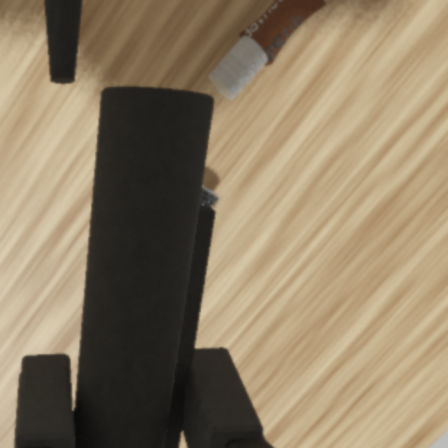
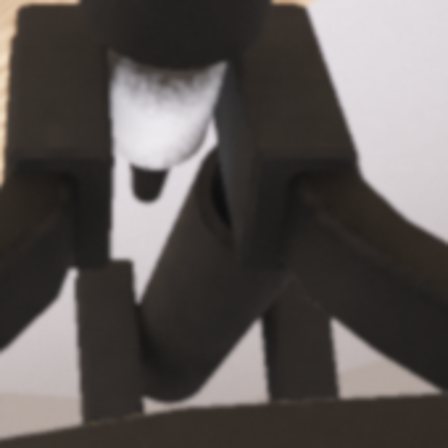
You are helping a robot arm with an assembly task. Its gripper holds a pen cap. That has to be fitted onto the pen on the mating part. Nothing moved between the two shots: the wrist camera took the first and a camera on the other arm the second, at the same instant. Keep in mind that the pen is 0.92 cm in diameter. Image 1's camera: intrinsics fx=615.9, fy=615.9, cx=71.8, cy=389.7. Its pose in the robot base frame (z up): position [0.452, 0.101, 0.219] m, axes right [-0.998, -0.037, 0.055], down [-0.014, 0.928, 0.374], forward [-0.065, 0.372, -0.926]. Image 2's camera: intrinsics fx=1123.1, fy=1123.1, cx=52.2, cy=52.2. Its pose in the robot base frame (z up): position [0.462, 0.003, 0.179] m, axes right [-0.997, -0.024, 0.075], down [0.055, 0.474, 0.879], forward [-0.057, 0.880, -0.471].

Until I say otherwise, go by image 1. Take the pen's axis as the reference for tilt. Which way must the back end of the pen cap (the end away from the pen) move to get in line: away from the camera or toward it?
Toward it
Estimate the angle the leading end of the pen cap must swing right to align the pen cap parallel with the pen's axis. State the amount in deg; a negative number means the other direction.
-3.9
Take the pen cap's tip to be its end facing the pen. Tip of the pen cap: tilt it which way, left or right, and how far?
3.9° to the left
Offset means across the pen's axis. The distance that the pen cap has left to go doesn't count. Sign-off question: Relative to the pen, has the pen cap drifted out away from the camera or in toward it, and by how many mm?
Out away from the camera, 0.7 mm
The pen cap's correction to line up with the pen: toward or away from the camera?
Toward
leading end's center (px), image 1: (157, 93)
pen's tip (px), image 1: (62, 81)
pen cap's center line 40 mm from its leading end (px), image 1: (119, 423)
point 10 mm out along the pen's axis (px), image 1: (61, 177)
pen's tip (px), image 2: (146, 190)
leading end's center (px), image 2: (265, 192)
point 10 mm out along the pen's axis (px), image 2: (139, 243)
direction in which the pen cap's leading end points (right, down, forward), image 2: [0.06, -0.48, -0.87]
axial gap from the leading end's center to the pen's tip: 1.0 mm
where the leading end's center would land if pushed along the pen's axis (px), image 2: (267, 187)
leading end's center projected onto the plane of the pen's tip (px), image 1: (158, 83)
